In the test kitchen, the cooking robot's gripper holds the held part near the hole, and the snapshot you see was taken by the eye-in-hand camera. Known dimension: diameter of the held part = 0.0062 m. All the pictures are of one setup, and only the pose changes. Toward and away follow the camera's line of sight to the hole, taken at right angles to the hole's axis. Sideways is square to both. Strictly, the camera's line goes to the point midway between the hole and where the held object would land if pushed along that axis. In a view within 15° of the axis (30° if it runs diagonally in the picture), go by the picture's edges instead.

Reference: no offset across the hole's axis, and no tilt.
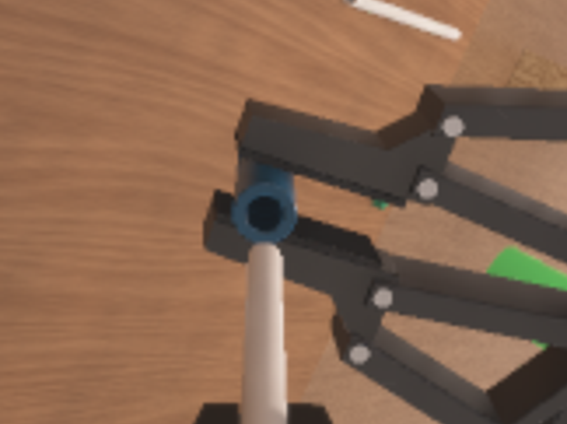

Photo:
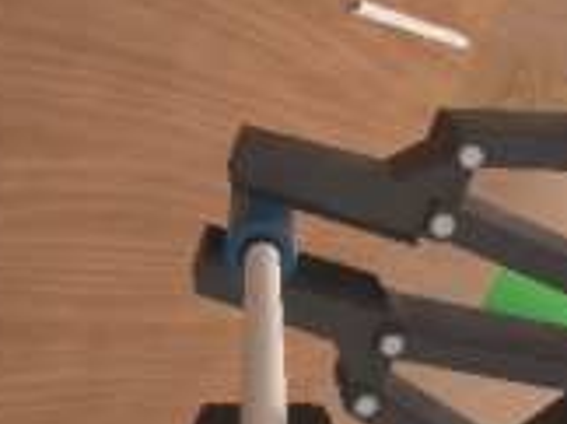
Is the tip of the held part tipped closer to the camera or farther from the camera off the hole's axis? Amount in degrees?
0.0°

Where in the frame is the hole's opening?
(260, 256)

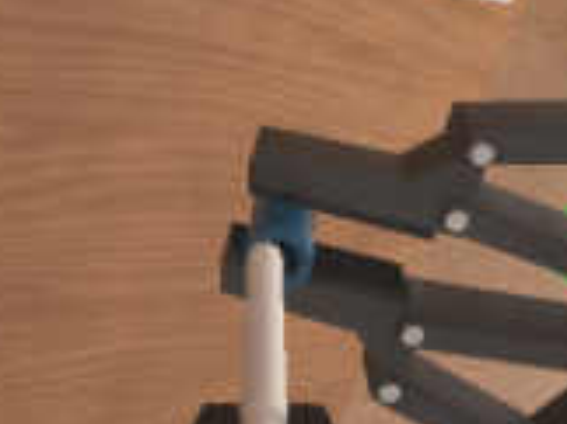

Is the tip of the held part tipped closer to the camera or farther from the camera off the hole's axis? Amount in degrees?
farther, 4.1°

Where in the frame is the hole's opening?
(277, 260)

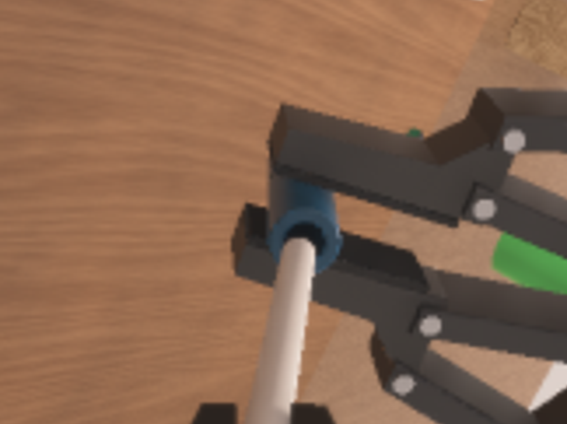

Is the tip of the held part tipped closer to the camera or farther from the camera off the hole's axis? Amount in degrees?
farther, 3.2°

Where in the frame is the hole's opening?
(304, 242)

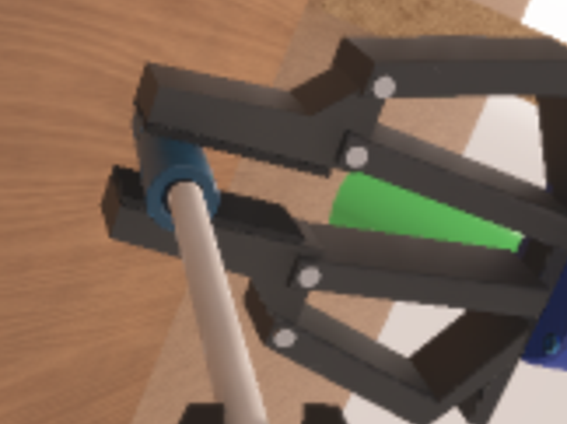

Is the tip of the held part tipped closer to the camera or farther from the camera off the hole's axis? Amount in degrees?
closer, 6.6°

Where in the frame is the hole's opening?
(182, 199)

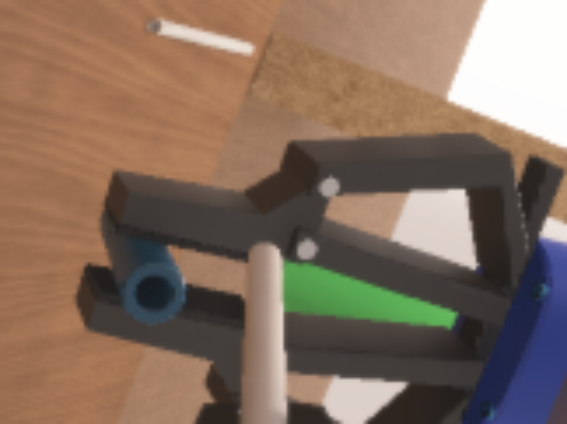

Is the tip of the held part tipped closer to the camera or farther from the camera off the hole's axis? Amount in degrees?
farther, 6.7°

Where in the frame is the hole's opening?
(154, 294)

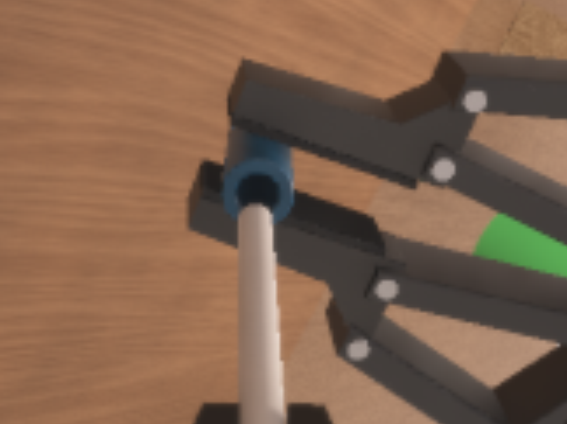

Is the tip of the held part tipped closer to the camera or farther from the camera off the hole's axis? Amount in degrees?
closer, 3.9°

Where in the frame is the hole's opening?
(257, 194)

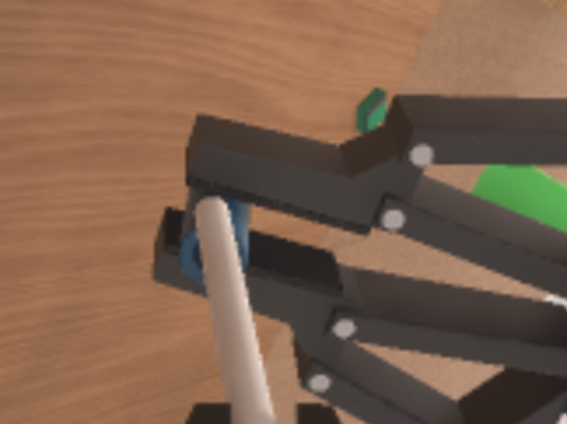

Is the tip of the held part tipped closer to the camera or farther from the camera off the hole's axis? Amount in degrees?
0.0°

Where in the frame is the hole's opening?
(213, 256)
